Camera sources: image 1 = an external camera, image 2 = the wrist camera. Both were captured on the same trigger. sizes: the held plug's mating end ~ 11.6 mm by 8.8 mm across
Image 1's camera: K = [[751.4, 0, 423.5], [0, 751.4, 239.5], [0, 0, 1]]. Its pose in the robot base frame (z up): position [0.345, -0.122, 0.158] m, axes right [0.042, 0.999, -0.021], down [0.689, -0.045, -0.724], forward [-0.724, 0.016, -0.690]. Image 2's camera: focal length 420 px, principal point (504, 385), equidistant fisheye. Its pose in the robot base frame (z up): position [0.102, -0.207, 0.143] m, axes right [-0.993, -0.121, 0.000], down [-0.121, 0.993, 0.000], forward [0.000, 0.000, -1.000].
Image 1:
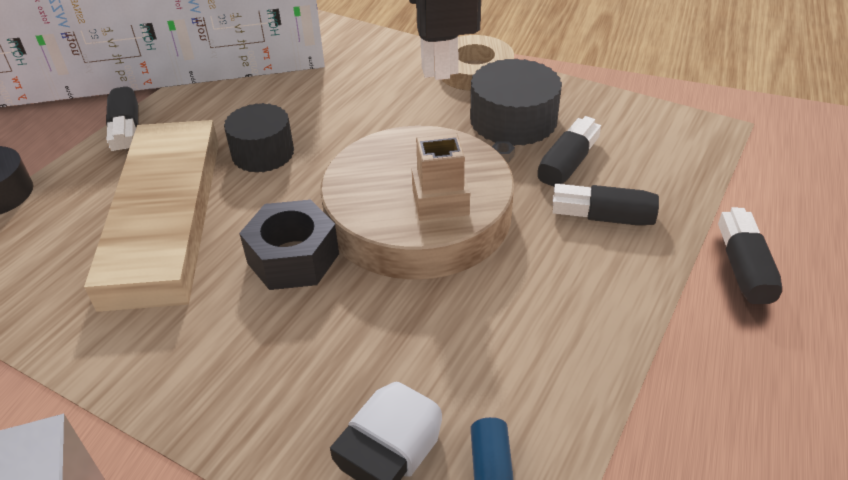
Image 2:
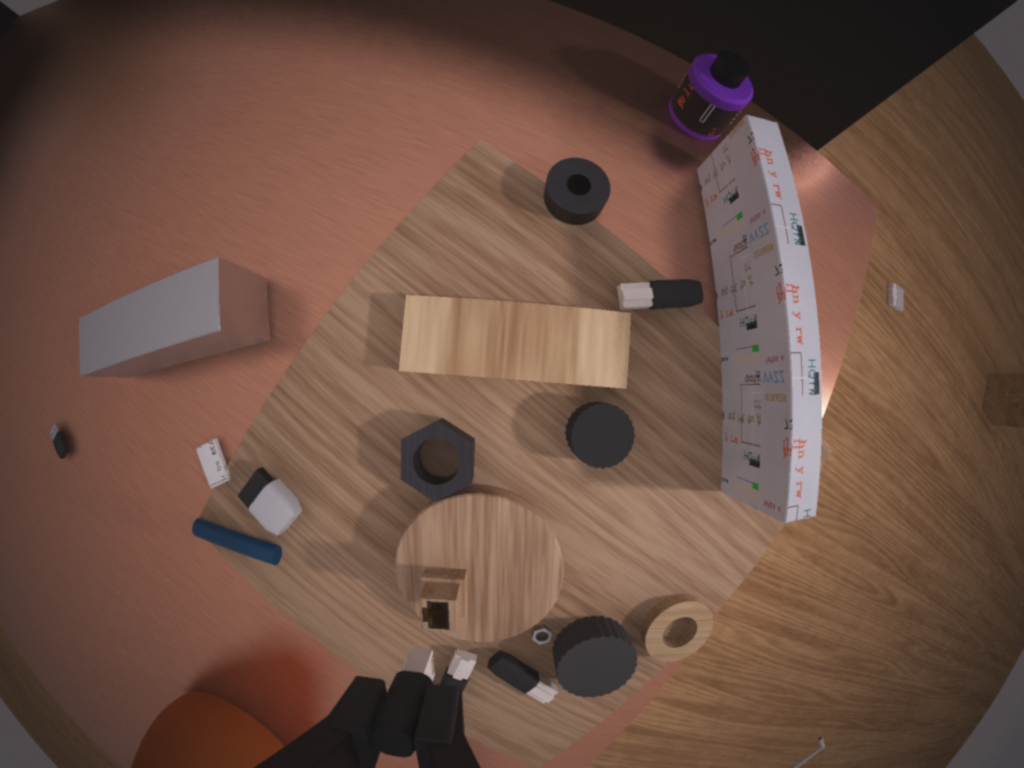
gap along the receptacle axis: 32.2 mm
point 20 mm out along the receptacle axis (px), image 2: (430, 641)
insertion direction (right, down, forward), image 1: [0.02, 0.72, 0.69]

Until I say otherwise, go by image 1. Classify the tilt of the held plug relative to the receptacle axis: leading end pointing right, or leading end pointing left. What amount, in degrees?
1° right
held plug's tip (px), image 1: (439, 70)
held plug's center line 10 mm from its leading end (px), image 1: (439, 45)
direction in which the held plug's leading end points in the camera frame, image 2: [0.04, 0.02, 1.00]
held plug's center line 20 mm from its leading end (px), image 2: (411, 695)
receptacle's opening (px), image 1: (440, 146)
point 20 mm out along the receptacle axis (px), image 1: (439, 100)
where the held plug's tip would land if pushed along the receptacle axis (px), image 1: (440, 146)
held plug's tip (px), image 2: (424, 660)

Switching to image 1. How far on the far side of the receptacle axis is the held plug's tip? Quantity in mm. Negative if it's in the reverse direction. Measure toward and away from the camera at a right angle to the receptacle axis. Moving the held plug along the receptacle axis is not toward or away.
-0.3
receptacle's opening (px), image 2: (438, 615)
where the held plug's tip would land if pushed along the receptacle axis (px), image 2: (437, 615)

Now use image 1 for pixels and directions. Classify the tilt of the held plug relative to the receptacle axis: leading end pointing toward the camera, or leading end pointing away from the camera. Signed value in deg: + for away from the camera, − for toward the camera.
2

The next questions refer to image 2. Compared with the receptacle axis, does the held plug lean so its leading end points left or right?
right

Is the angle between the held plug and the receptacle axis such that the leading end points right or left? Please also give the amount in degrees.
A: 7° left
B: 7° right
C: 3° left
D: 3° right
D
